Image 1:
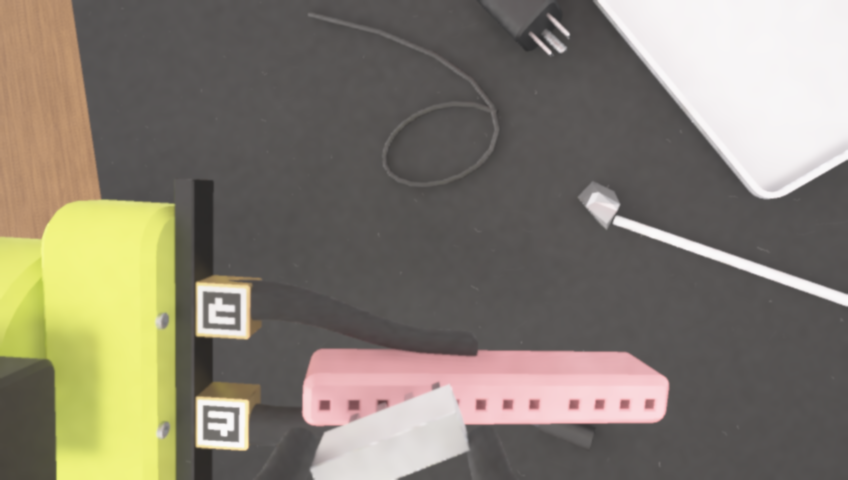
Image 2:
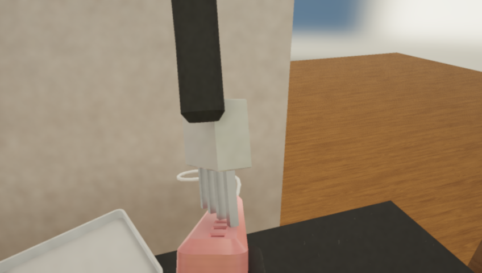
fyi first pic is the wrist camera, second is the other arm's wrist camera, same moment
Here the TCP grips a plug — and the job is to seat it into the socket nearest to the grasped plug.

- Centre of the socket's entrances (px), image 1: [368, 405]
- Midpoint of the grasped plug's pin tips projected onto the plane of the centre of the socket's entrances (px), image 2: [217, 219]
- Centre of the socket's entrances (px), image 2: [220, 224]
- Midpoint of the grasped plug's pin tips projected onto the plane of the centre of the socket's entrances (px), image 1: [396, 400]

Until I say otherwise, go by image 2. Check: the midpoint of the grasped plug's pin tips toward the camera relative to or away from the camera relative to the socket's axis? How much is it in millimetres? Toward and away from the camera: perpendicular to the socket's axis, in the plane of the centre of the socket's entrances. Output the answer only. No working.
Away, 8 mm

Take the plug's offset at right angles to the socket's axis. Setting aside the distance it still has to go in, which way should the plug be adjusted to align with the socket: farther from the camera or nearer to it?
Nearer
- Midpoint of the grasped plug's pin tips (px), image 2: [217, 215]
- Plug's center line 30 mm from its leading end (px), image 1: [390, 454]

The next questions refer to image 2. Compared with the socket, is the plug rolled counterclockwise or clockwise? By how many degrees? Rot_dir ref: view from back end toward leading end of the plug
Counterclockwise, 24.0°
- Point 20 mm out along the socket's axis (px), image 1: [369, 445]
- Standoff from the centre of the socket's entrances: 1 mm

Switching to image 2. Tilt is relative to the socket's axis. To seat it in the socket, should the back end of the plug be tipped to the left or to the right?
right

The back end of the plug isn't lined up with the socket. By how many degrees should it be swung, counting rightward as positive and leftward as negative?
+5.4°

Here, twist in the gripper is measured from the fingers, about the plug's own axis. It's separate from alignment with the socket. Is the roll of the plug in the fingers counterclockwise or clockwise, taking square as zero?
Counterclockwise
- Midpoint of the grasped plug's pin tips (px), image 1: [396, 402]
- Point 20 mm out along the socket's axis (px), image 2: [222, 150]

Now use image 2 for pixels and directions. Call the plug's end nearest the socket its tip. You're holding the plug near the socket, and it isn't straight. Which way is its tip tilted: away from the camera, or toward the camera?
away

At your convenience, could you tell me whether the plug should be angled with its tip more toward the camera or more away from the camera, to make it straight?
Toward
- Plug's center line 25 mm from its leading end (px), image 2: [210, 132]
